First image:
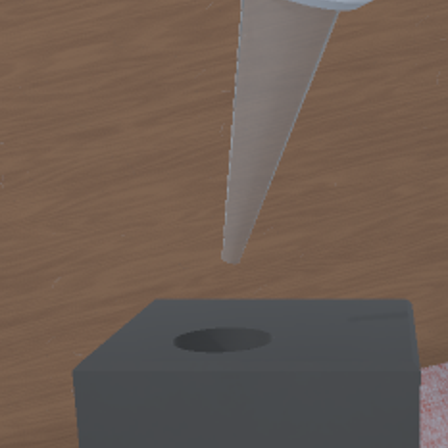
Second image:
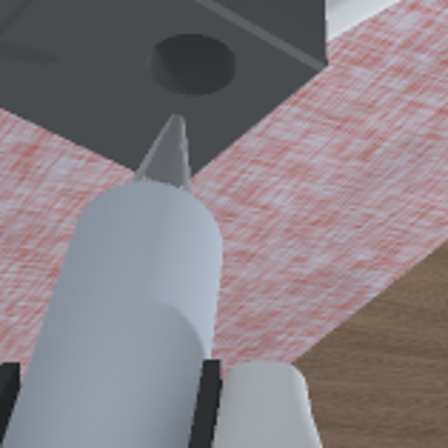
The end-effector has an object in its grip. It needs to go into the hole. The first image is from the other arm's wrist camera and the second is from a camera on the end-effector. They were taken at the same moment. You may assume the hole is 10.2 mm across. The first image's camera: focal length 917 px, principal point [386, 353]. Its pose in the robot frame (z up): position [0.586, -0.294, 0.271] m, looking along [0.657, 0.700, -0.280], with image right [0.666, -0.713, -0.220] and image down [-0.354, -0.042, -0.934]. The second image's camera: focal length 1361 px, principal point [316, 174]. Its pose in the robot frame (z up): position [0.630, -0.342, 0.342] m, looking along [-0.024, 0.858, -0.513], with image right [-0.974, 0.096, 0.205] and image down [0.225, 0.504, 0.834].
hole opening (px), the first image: [223, 339]
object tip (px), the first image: [230, 259]
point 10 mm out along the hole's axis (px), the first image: [218, 242]
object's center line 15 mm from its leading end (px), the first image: [262, 122]
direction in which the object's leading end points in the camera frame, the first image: [-0.29, 0.79, 0.54]
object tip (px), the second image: [176, 121]
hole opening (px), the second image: [192, 65]
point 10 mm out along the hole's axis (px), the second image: [189, 132]
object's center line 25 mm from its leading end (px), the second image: [152, 228]
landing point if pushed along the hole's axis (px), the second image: [179, 67]
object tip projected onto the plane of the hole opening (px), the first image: [234, 336]
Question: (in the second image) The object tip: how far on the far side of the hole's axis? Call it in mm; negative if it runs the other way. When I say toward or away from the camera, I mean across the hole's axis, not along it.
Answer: 0.5
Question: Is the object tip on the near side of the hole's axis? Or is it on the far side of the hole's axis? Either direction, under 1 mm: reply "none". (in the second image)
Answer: none
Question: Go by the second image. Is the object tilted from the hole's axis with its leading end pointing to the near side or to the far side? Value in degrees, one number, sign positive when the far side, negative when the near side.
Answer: 25
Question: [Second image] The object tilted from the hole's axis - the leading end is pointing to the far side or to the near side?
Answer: far side
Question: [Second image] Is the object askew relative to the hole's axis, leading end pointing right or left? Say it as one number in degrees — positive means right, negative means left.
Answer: 4
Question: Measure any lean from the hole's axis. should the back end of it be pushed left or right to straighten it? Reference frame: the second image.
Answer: right
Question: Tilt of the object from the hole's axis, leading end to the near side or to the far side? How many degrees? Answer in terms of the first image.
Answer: 22° to the far side
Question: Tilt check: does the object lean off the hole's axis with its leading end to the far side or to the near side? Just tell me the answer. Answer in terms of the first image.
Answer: far side
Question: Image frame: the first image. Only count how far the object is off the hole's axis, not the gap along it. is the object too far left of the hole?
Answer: no
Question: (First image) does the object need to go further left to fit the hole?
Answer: yes
